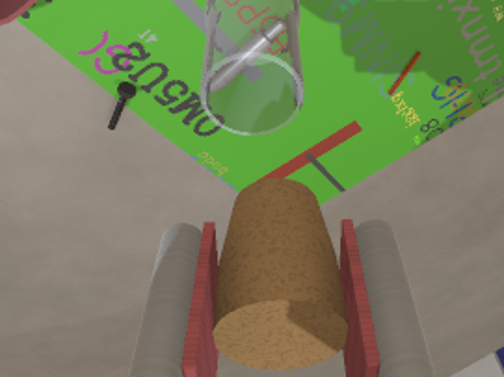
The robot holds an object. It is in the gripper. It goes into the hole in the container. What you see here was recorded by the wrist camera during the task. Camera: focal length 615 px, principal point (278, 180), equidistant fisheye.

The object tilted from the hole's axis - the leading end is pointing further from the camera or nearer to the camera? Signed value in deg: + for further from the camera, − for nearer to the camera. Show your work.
Leading end at (276, 207)
30 mm back along its center line: (280, 320)
If it were straight, that would be at (280, 320)
The difference has a component of 0.4 px nearer to the camera
At about 2.72 px/mm, that's 0.4 / 2.72 = 0.1 mm
Its tail end leans asin(0.1 / 30) = 0° that way
Answer: 0
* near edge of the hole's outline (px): (250, 57)
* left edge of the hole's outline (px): (205, 97)
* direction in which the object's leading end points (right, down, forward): [-0.03, -0.70, 0.71]
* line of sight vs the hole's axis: 37 degrees
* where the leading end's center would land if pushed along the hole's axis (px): (272, 101)
